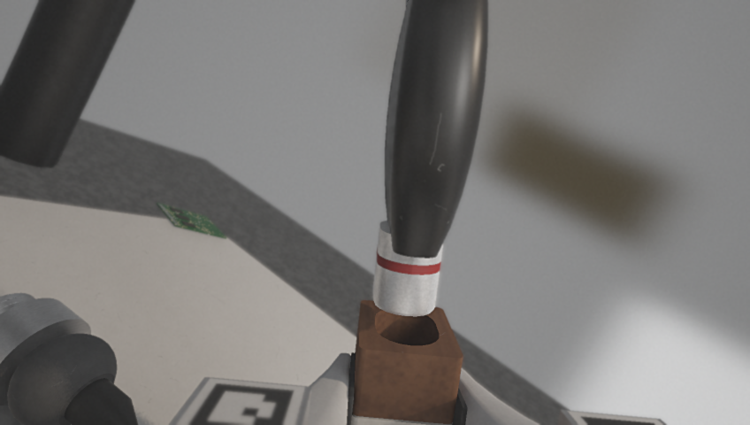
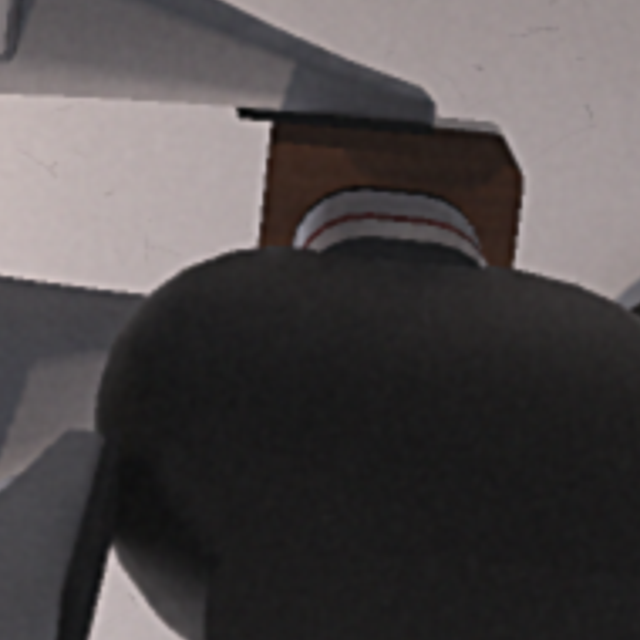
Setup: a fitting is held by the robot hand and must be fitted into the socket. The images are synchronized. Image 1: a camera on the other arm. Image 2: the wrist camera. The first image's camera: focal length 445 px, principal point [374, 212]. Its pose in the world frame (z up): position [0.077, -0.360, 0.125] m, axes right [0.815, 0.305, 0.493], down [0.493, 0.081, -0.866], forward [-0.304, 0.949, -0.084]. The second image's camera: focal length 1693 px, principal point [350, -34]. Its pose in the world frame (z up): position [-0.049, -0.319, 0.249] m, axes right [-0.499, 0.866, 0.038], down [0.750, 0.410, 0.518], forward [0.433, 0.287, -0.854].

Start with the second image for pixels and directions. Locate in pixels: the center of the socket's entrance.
[386, 255]
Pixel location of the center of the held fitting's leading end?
[386, 257]
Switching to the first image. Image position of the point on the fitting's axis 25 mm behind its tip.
[413, 206]
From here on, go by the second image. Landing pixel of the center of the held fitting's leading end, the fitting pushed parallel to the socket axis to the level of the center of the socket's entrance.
[383, 239]
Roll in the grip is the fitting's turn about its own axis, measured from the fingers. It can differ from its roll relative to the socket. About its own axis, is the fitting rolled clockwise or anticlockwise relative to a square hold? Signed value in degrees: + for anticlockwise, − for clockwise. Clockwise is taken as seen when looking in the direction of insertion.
0
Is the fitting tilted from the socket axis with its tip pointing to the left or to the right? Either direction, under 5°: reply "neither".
neither
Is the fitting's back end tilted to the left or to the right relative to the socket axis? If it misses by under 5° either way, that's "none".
none
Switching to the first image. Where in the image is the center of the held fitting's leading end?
[402, 300]
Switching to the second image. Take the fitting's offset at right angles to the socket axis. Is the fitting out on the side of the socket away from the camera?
No
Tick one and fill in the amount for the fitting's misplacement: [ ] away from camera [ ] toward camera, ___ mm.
Toward camera, 2 mm
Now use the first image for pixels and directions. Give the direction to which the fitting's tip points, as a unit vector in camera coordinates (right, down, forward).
[-0.10, 0.98, 0.17]
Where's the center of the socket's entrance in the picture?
[406, 325]
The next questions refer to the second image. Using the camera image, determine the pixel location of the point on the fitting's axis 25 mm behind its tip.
[398, 331]
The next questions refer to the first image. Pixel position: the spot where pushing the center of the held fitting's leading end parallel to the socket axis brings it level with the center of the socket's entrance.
[399, 325]
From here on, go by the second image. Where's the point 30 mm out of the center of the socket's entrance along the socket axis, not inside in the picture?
[398, 344]
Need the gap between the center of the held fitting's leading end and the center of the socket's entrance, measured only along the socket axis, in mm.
7
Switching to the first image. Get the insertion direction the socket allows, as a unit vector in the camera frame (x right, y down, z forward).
[-0.11, 0.98, 0.17]
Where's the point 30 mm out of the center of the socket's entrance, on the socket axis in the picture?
[420, 215]
